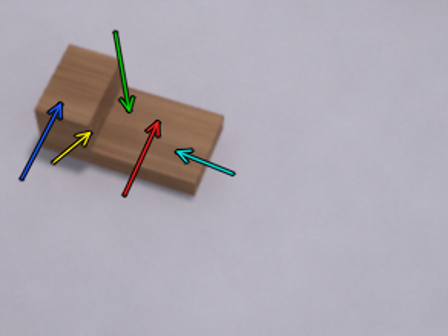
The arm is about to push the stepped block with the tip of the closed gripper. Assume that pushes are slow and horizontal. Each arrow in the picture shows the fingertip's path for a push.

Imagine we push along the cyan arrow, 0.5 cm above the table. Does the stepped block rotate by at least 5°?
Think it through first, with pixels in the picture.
The push goes from (233, 173) to (177, 151).
In the picture, it goes mostly left.
The center of mass is at (112, 118). Projected to the push's height, it's at (113, 127).
The push's line passes through the center of mass.
Pushing left, through the center of mass, slides it with almost no turn.
Answer: No.
